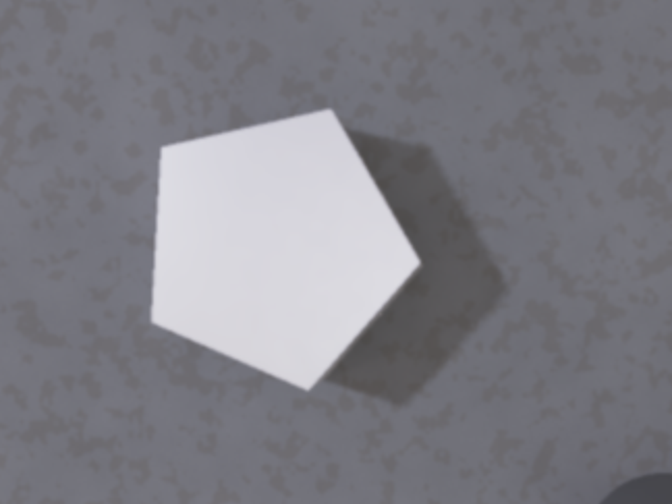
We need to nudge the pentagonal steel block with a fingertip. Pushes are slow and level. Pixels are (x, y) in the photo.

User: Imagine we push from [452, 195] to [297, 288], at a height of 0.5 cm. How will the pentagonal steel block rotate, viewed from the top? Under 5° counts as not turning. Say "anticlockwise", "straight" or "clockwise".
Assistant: clockwise
